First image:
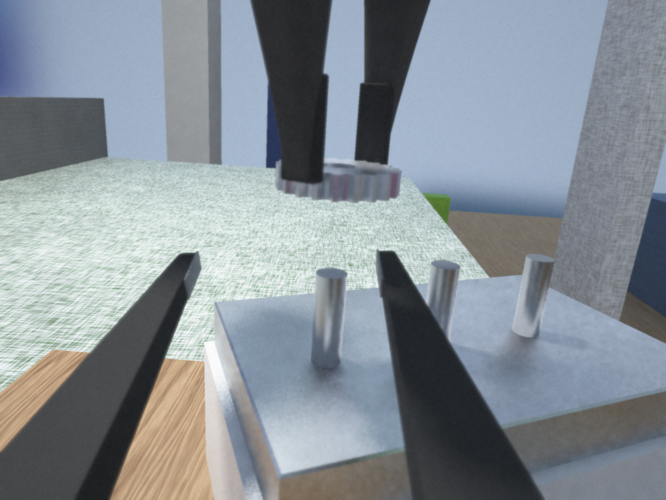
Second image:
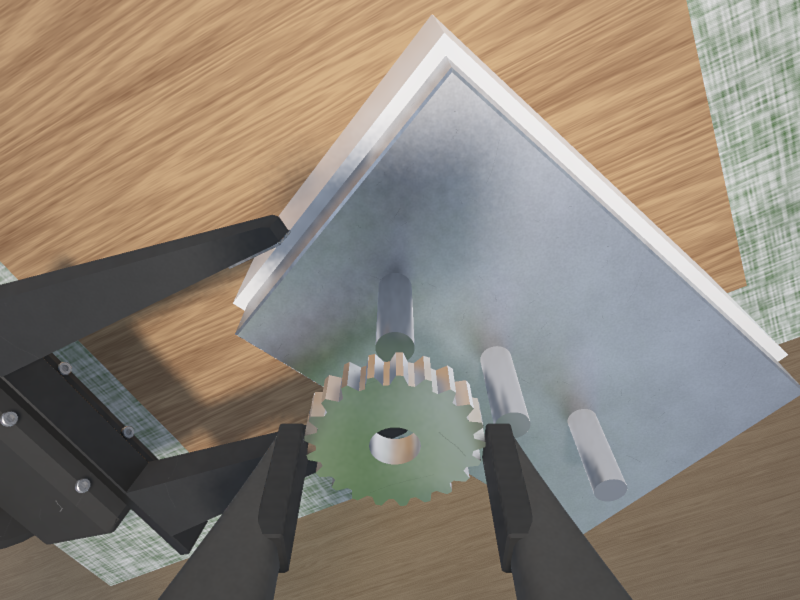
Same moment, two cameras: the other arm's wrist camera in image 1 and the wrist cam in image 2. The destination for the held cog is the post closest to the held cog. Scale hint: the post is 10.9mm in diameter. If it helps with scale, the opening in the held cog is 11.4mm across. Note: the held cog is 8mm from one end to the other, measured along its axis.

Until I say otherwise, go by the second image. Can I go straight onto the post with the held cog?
Yes. It's lined up and straight, so guide it straight on.
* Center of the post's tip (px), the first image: [331, 273]
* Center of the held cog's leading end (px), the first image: [337, 189]
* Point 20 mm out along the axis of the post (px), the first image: [335, 215]
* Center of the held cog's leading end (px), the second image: [394, 421]
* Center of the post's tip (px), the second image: [395, 348]
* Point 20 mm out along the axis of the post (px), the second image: [395, 396]
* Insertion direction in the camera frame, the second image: [0.00, -0.52, 0.85]
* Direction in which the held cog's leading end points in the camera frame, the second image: [0.00, -0.52, 0.85]
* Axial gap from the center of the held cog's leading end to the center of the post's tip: 29 mm
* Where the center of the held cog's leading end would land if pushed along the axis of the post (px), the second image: [395, 348]
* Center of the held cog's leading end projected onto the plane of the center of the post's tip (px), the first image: [331, 273]
